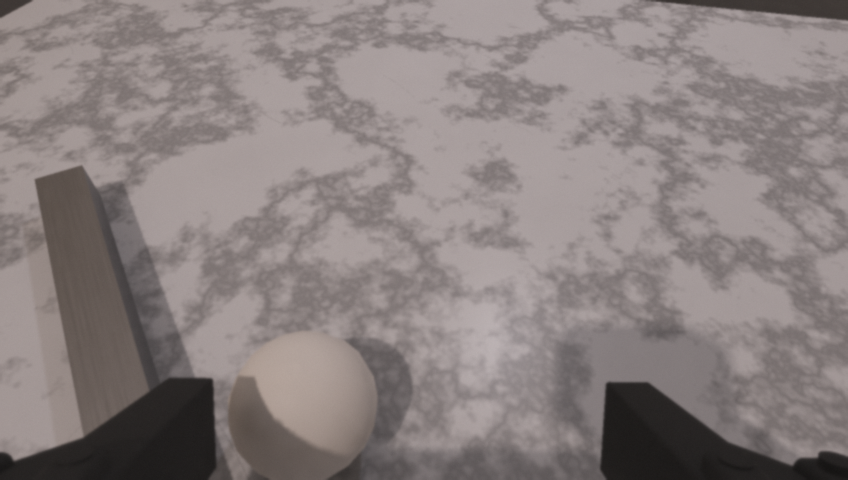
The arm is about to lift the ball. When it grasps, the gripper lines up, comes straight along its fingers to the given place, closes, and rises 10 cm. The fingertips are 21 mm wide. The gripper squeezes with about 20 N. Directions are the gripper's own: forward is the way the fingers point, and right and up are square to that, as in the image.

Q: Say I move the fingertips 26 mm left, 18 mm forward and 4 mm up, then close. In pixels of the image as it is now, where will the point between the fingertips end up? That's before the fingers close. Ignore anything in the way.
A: (307, 373)

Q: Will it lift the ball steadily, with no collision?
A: Yes.
